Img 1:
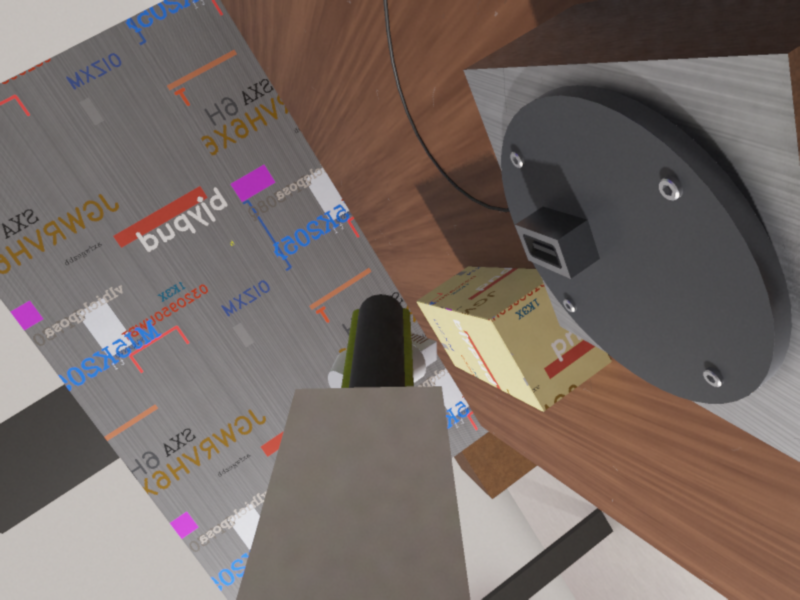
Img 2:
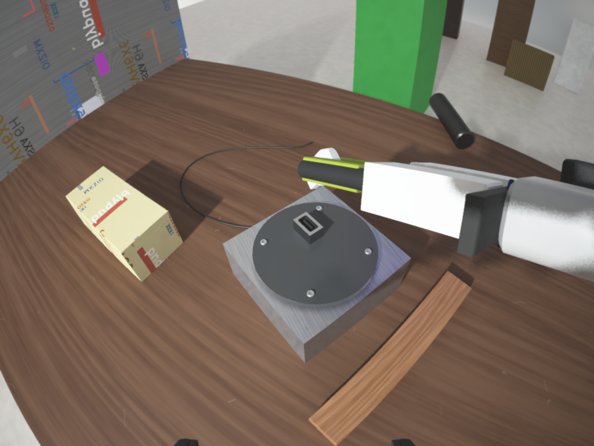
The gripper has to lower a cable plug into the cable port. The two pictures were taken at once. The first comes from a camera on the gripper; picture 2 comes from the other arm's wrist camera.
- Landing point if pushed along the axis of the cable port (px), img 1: [549, 254]
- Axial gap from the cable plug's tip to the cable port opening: 45.3 mm
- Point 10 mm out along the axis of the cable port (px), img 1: [514, 269]

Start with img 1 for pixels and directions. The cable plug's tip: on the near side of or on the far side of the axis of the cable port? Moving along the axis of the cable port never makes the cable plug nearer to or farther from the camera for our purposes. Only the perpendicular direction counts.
Near side

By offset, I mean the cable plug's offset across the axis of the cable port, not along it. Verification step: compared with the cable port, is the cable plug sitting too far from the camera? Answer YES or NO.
NO

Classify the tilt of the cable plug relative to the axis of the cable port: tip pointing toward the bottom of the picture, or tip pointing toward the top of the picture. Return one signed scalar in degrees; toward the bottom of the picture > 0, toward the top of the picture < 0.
2
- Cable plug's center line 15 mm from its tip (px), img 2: [323, 167]
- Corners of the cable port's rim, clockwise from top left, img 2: [298, 220], [305, 216], [317, 226], [310, 231]
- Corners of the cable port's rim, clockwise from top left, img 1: [524, 236], [553, 247], [560, 266], [531, 254]

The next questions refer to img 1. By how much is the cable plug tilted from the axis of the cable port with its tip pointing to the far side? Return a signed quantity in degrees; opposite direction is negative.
35

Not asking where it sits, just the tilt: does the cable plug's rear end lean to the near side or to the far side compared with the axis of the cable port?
Near side
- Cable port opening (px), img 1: [541, 250]

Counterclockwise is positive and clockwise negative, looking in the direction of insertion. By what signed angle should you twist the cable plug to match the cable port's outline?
+9°
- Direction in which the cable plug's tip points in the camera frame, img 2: [-0.51, 0.44, 0.74]
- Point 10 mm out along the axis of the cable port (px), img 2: [307, 214]
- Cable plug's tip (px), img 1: [417, 343]

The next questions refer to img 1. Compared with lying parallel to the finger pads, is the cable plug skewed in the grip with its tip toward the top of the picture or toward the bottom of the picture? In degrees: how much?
Hard to tell from this view: probably between 25 degrees up and 6 degrees down. I'd look again from closer, or from another side.

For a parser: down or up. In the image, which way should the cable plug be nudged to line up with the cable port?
up

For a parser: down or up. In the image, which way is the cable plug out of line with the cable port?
down
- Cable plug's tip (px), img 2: [309, 180]
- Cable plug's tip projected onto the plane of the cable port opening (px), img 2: [310, 226]
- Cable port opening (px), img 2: [307, 223]

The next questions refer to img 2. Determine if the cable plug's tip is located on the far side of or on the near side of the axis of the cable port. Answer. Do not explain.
Near side
